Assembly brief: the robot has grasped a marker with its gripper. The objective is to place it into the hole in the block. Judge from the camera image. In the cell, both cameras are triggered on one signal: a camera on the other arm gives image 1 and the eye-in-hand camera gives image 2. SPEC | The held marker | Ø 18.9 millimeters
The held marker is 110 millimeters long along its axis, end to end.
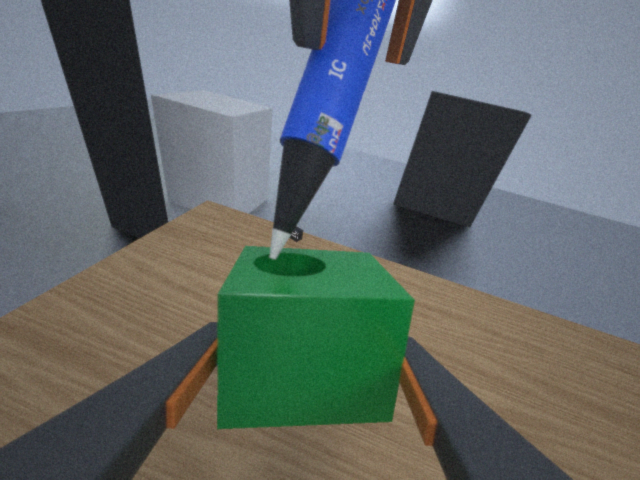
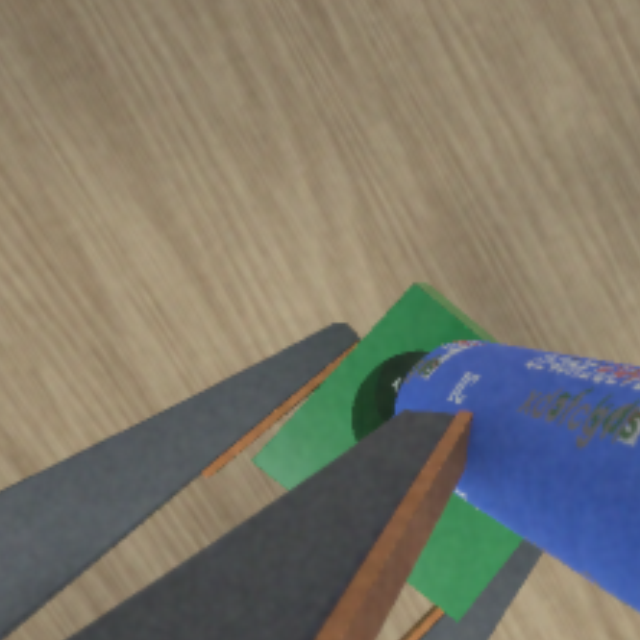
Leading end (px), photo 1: (272,258)
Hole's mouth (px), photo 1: (290,263)
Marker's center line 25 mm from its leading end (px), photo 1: (300,178)
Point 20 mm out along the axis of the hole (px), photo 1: (295,194)
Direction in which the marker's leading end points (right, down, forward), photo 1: [-0.33, 0.94, -0.03]
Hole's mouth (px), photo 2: (416,412)
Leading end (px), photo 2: (399,384)
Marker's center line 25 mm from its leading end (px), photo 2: (445,402)
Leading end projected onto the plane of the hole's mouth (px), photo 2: (400,384)
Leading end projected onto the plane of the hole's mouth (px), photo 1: (272,260)
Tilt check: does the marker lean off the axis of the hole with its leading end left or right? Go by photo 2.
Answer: Left
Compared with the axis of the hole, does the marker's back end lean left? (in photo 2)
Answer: No
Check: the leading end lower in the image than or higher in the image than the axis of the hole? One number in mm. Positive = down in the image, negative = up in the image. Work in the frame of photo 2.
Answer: -4.9
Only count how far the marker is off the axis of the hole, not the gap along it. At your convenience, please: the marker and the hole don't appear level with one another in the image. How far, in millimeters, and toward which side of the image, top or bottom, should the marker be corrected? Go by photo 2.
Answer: Toward the bottom, 4.9 mm
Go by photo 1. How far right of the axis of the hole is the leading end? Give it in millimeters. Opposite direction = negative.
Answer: -5.3
